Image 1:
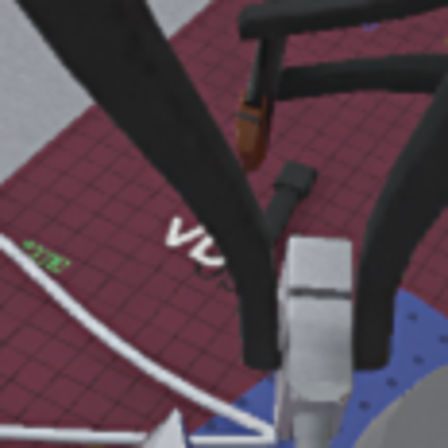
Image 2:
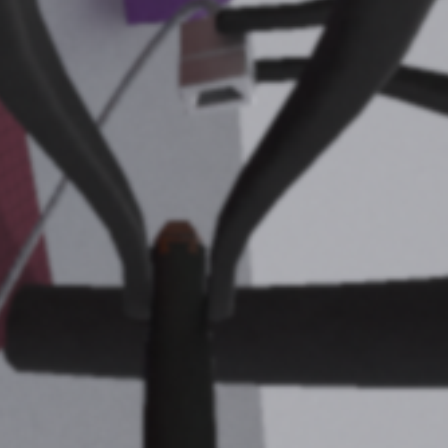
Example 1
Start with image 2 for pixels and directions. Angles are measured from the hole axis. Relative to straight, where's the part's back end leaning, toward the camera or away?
It's leaning toward the camera.
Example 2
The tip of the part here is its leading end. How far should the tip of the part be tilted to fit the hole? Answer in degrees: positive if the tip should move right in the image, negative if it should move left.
+2°
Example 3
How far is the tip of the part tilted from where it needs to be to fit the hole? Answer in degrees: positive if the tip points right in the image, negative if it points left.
-2°
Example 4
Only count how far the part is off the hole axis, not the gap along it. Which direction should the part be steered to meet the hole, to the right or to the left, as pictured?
It should be steered to the right.
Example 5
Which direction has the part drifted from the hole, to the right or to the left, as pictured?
It has drifted to the left.
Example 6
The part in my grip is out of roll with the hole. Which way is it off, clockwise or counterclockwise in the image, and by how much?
Clockwise, by 16°.
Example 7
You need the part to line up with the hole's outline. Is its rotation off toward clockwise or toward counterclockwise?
It's off toward clockwise.
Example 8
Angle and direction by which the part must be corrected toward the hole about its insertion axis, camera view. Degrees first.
16° counterclockwise
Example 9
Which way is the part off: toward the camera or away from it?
Away from the camera, 12 mm.
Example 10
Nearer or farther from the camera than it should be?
farther
